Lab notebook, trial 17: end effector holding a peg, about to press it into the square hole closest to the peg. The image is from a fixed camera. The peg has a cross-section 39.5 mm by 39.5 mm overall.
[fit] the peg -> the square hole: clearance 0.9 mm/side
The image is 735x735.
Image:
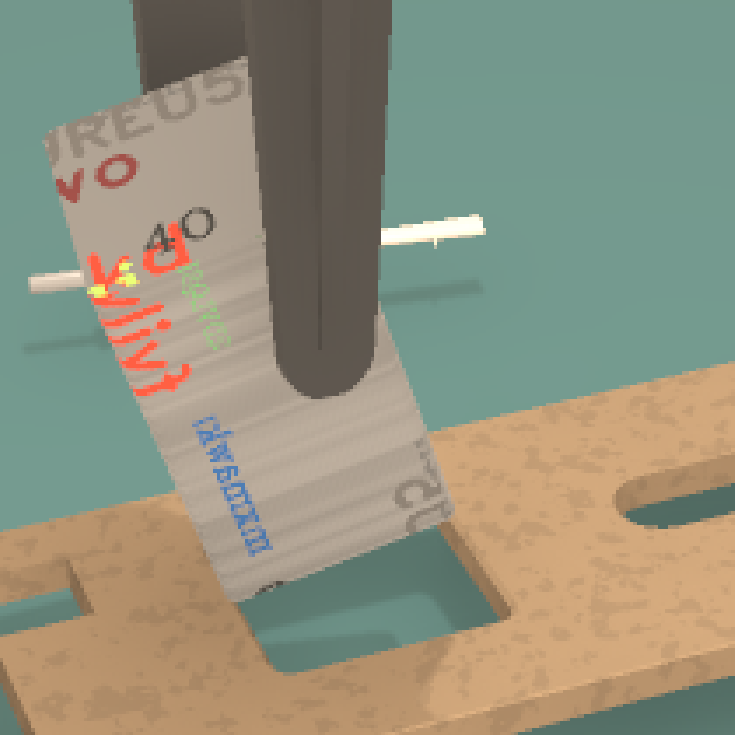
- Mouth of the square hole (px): [357, 575]
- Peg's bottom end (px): [314, 475]
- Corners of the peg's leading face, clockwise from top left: [177, 436], [395, 351], [458, 515], [229, 605]
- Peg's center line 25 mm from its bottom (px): [274, 376]
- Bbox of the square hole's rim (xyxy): [202, 484, 517, 673]
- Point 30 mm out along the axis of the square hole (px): [351, 423]
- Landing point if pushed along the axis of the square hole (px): [319, 577]
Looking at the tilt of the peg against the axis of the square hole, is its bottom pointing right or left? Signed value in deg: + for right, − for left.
13
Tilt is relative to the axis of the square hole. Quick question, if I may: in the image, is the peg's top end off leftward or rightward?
It is off 13° leftward.
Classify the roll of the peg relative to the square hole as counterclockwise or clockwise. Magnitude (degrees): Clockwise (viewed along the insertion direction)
7° clockwise
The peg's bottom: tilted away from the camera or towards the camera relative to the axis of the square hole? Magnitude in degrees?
16° away
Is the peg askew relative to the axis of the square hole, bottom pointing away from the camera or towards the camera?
Away
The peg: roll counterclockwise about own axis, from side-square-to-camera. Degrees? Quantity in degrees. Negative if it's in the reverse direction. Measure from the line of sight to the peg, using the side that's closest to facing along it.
-2
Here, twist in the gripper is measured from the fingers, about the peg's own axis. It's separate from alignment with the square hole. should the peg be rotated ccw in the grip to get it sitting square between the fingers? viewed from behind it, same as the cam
yes
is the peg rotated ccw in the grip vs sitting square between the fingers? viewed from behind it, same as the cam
no
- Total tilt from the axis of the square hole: 20°
